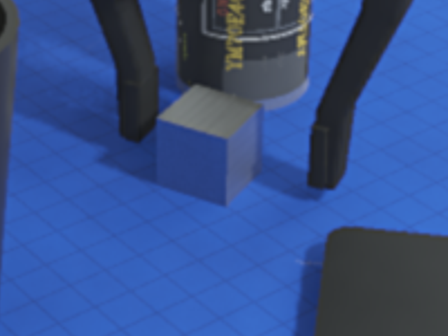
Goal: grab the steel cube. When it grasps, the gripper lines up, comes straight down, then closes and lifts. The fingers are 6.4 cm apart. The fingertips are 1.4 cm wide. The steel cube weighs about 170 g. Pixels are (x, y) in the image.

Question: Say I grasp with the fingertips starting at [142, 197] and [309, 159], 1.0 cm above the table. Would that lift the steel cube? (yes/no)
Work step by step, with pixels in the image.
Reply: Way in: clear.
The fingers overlap it by 1.8 cm from their tips.
They meet a corner or a slope.
That's too steep for friction to hold.
Answer: no
